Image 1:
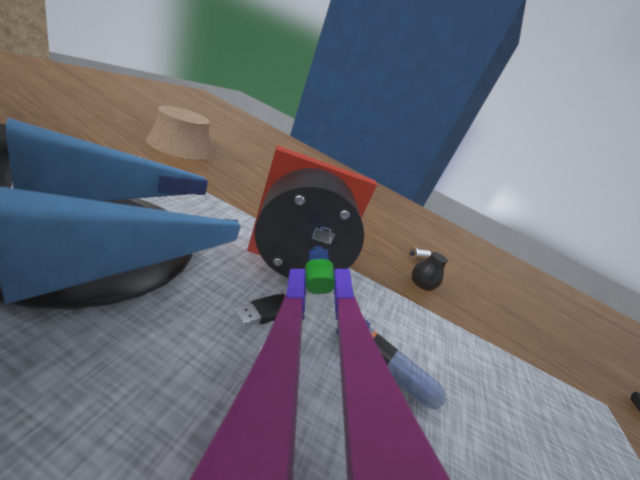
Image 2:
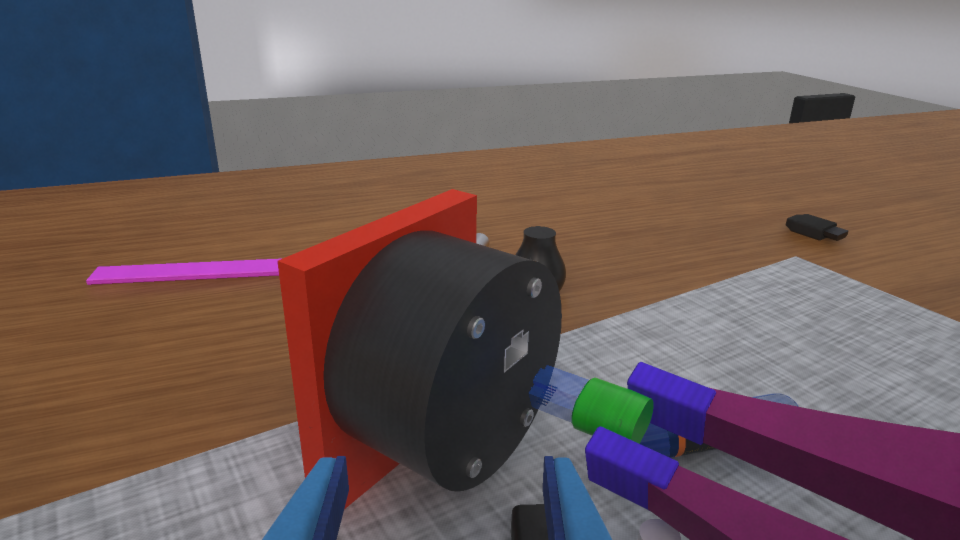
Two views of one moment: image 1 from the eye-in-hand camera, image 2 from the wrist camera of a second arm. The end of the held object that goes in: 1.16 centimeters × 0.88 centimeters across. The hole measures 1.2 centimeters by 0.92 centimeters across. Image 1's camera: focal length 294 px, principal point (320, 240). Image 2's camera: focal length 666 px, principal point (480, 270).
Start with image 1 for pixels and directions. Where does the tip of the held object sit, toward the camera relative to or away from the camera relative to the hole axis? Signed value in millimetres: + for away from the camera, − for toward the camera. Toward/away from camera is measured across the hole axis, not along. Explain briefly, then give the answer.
Image 1: tip at (318, 253), hole at (323, 236)
Image 2: tip at (538, 385), hole at (516, 351)
Let g be the gap along the axis, d the offset away from image 1's camera, and s the offset to the right in image 1
s ≈ -3.4 mm
In image 1 it looks 11.1 mm out along the axis: 0.5 g + 0.87 d + 0.02 s = 11.1
In image 2 it looks 9.9 mm out along the axis: 0.9 g + 0.38 d + 0.23 s = 9.9
Solving: g = 8.5 mm, d = 7.9 mm
So: 7.9

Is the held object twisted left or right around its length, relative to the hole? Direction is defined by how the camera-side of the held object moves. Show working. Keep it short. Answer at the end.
Across its tip, its midline runs from (309, 254) to (327, 253)
Matched to the hole, that would run from (309, 251) to (327, 256)
So it's rolled about 20° left
So: left

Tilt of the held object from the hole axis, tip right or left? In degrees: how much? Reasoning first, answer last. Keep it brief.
Tip at (318, 253)
30 mm back along its center line: (320, 282)
If it were straight, that would be at (319, 283)
The difference has a component of 1.1 px right
At about 1.82 px/mm, that's 1.1 / 1.82 = 0.6 mm
Its back end leans asin(0.6 / 30) = 1° that way, so its tip points left
So: left, 1°

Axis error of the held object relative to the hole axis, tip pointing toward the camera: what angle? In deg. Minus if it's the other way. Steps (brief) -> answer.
If it were straight, the held object would be seen about 33° from end-on
It's seen about 32° from end-on
Its back end leans 33 - 32 = 1° toward the camera, so its tip points away from the camera
So: -1

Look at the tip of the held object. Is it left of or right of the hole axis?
left

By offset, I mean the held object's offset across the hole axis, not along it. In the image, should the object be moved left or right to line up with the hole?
Right
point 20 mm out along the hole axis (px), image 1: (324, 253)
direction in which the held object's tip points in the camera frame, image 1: [-0.04, -0.49, 0.87]
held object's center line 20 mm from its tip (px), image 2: (599, 408)
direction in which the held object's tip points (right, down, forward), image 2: [-0.82, -0.23, 0.53]
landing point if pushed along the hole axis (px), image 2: (515, 375)
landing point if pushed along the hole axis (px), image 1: (318, 246)
